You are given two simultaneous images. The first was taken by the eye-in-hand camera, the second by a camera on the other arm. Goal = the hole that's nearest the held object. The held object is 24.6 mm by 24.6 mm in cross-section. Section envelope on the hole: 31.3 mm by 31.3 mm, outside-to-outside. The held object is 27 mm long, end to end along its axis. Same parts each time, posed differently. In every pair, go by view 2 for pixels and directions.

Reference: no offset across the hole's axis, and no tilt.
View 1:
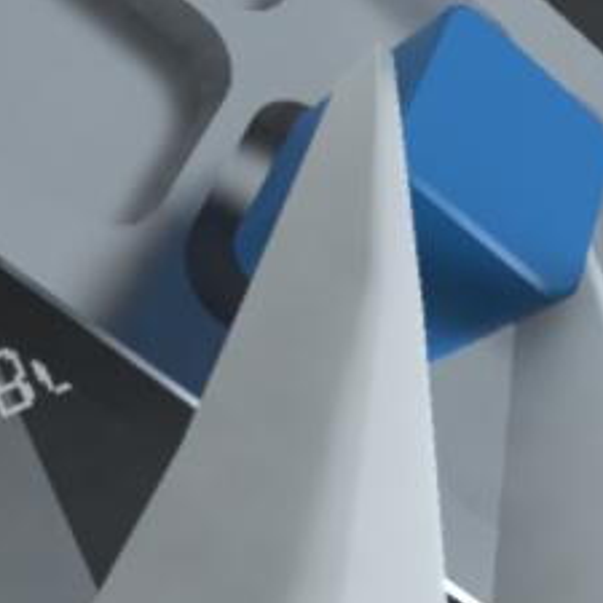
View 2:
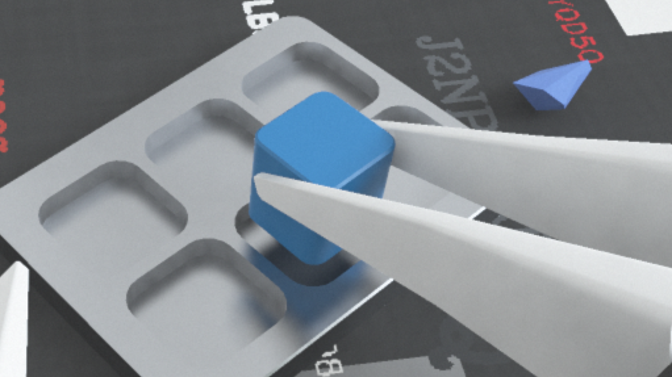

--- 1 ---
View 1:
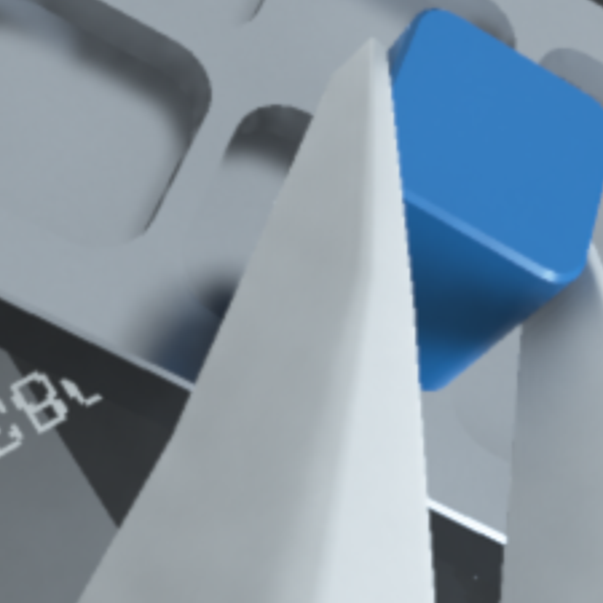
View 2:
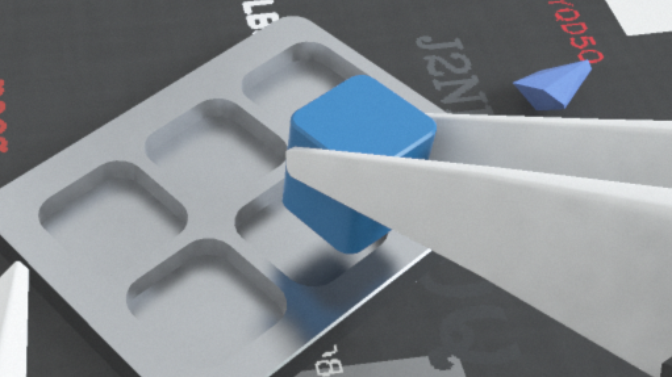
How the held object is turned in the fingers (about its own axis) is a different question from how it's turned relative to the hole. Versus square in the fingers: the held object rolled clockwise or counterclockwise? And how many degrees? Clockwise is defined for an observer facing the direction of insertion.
2° counterclockwise

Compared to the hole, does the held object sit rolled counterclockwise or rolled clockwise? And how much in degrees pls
2° clockwise

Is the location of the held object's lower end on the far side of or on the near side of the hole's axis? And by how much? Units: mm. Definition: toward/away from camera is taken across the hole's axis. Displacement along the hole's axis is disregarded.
1 mm to the near side

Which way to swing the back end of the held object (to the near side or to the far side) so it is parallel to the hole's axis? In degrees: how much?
1° to the near side

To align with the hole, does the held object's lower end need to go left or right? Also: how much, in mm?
8 mm left
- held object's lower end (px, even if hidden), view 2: [348, 205]

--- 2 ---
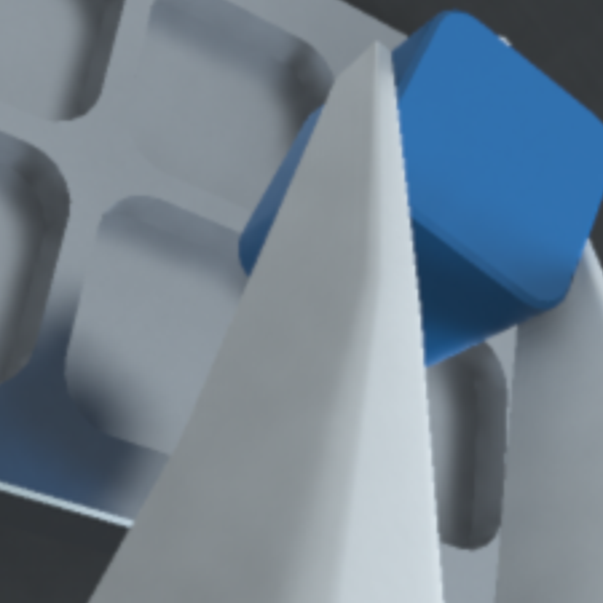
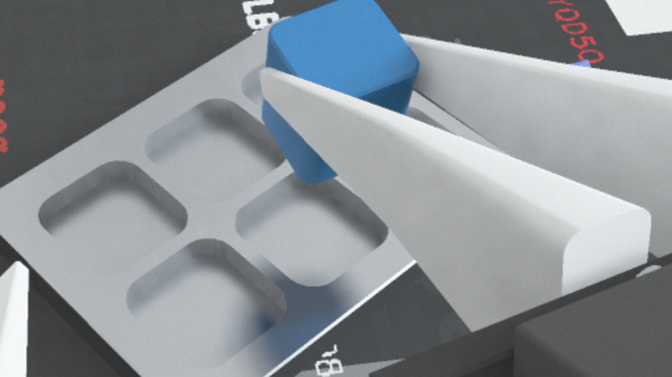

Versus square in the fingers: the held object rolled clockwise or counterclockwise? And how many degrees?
0°

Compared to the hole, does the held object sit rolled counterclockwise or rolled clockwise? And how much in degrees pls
17° clockwise

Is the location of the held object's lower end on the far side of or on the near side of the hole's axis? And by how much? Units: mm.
3 mm to the far side

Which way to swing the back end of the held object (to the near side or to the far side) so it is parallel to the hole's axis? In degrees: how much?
7° to the far side

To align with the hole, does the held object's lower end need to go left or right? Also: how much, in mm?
0 mm
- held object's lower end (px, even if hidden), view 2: [328, 130]

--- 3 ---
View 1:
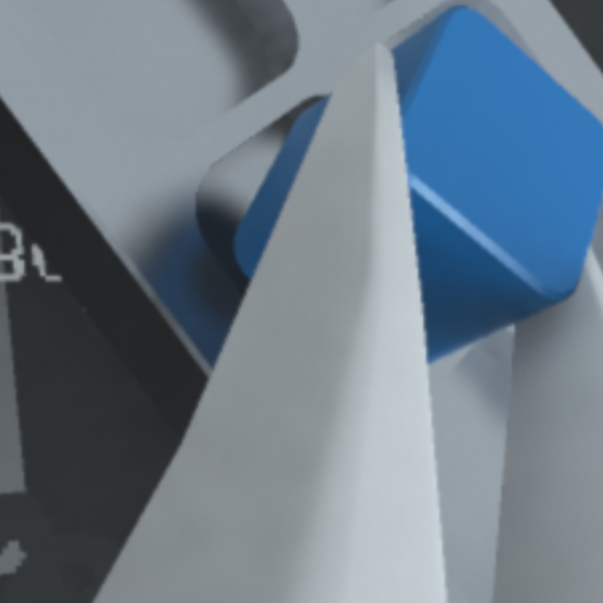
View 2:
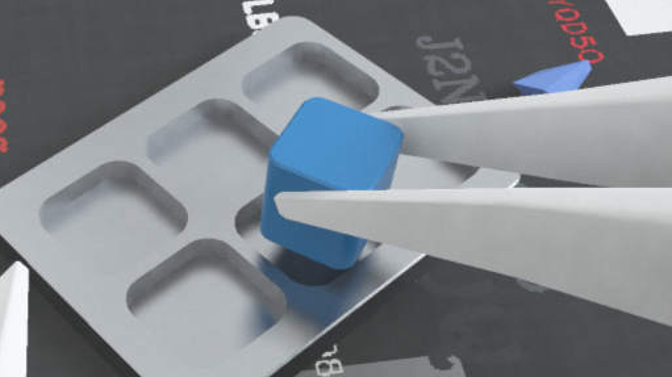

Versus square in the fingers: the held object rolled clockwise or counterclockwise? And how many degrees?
0°

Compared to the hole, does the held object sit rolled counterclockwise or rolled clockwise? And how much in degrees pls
19° counterclockwise

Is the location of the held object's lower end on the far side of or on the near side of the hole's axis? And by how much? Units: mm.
2 mm to the near side

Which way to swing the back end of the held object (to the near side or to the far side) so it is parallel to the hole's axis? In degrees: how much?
0°

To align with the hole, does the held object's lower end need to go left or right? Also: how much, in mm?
2 mm left
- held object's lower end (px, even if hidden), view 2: [321, 221]
